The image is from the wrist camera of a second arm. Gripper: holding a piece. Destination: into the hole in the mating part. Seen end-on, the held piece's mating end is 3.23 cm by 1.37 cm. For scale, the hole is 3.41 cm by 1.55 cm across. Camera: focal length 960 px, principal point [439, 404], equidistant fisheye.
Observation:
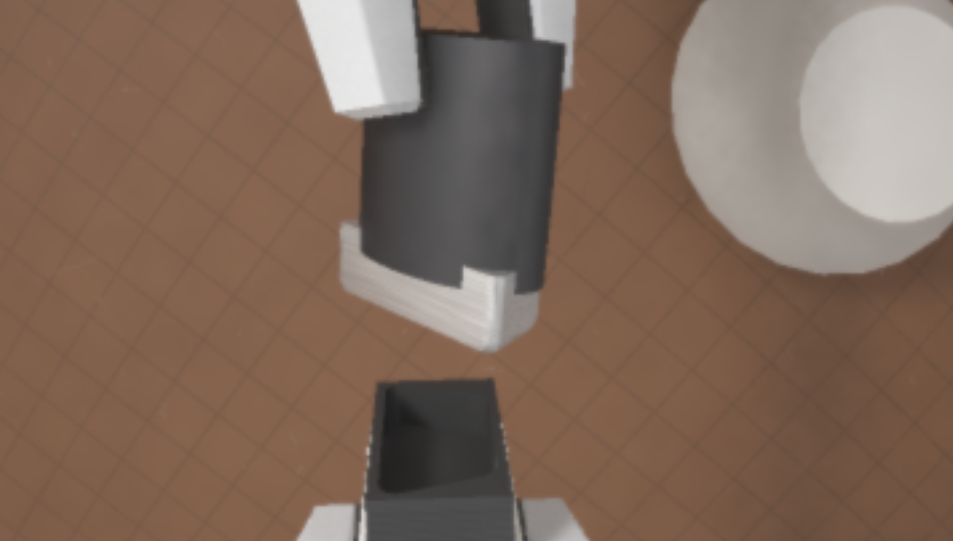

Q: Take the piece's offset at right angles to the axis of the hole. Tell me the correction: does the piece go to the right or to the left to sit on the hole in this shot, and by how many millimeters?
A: To the left, 1.4 millimeters

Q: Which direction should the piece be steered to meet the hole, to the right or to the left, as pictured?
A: It should be steered to the left.

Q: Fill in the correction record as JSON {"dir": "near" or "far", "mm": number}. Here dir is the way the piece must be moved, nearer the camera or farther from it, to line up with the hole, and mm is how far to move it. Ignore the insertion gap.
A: {"dir": "near", "mm": 3.8}

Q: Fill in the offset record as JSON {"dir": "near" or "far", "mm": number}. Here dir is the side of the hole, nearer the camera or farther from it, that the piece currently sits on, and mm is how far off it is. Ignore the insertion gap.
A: {"dir": "far", "mm": 3.8}

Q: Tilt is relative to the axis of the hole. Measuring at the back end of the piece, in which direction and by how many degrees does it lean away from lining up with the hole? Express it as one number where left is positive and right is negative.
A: -5°

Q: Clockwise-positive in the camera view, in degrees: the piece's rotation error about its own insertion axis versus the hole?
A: -40°

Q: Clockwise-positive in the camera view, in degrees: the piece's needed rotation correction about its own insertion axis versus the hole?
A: 40°

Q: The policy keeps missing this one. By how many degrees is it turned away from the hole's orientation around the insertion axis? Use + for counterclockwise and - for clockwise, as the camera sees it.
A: 40°
